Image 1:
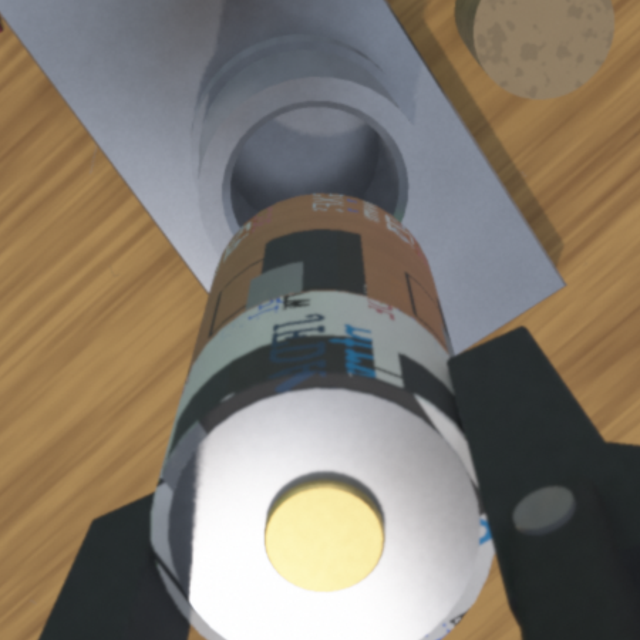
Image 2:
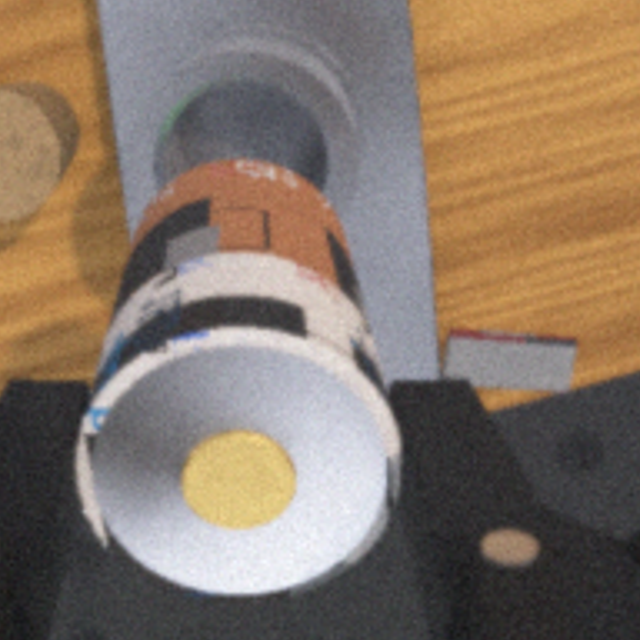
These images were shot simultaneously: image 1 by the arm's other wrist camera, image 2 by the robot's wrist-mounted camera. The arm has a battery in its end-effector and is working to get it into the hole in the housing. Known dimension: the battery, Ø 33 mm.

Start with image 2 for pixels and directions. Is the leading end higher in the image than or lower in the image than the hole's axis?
lower
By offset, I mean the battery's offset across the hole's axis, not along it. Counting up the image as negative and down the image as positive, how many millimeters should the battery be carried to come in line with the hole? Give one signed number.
-2.6 mm
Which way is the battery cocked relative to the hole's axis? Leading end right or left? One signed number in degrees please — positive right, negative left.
-4
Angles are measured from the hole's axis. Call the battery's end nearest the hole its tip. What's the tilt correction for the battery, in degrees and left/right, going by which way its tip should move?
4° right
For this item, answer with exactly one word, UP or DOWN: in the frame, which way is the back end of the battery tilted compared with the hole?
DOWN
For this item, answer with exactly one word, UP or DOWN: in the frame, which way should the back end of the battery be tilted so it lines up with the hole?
UP
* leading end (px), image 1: [323, 300]
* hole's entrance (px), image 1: [315, 192]
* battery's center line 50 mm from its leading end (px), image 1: [323, 474]
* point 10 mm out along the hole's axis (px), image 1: [320, 207]
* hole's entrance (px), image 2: [244, 166]
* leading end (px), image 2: [239, 263]
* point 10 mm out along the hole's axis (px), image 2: [240, 177]
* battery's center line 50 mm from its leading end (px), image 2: [239, 425]
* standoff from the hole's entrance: 57.4 mm
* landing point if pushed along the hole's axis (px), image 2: [261, 179]
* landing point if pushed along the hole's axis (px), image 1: [294, 188]
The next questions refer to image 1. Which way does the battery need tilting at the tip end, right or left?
Left
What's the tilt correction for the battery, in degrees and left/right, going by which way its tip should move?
5° left
